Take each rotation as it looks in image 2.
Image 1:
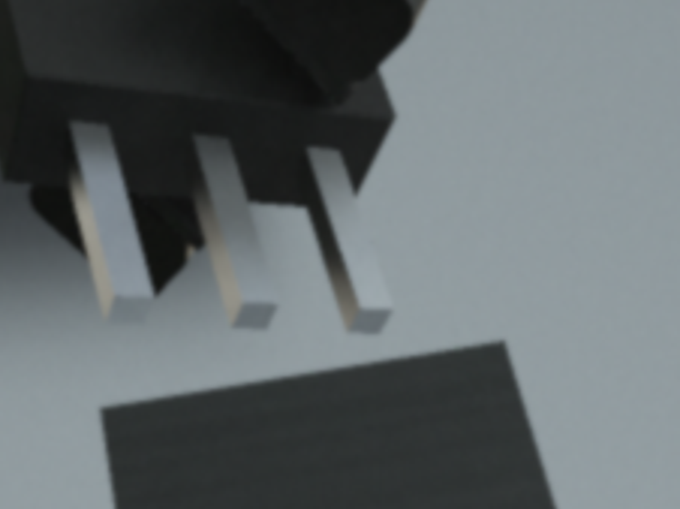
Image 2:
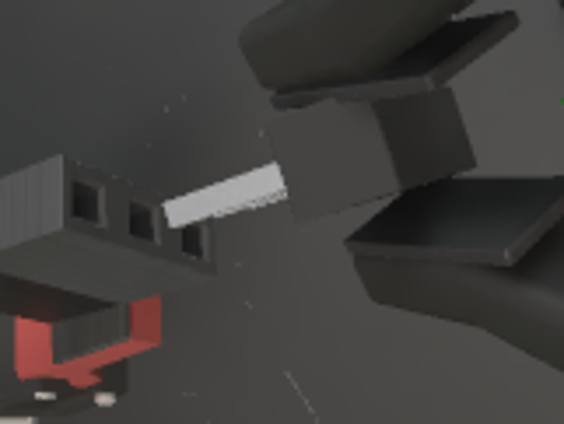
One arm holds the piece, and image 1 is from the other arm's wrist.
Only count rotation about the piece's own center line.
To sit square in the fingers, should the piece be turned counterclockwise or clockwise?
counterclockwise
